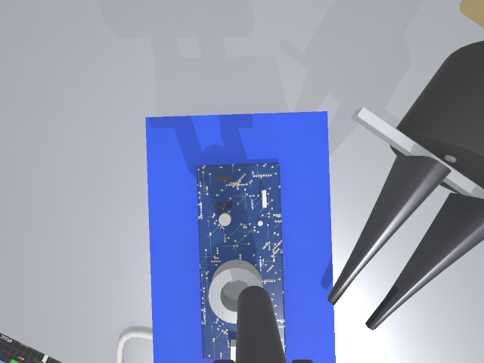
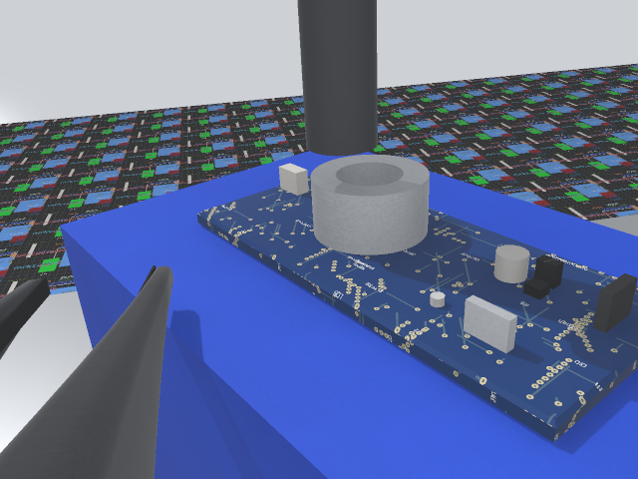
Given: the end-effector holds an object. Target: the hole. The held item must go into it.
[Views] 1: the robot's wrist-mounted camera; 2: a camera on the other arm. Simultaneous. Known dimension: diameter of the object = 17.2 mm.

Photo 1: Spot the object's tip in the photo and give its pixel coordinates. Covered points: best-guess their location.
[254, 302]

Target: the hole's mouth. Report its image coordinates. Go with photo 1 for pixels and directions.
[236, 295]

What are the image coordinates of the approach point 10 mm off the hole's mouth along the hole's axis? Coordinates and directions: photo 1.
[235, 304]

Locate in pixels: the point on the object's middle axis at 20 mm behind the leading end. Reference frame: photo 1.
[256, 323]

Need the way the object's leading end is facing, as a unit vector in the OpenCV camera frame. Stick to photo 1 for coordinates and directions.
[0.00, 0.00, 1.00]

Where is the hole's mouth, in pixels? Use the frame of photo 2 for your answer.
[369, 173]

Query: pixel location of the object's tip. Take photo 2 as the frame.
[341, 144]

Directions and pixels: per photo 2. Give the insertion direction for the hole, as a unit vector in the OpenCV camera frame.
[0.05, 0.89, 0.44]

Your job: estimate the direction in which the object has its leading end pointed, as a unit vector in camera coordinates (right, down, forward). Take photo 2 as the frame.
[0.05, 0.89, 0.44]

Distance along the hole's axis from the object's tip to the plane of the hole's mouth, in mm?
10 mm

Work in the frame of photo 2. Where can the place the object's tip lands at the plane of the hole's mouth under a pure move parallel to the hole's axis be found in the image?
[343, 183]

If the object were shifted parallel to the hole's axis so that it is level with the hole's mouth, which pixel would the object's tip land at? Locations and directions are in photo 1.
[253, 294]

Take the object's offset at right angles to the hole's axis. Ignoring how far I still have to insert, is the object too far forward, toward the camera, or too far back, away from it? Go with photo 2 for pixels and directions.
It's too far forward.

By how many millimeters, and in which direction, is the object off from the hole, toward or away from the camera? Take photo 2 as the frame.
7 mm toward the camera

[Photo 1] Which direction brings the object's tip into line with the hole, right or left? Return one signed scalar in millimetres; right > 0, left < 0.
-9

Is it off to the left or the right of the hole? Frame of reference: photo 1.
right
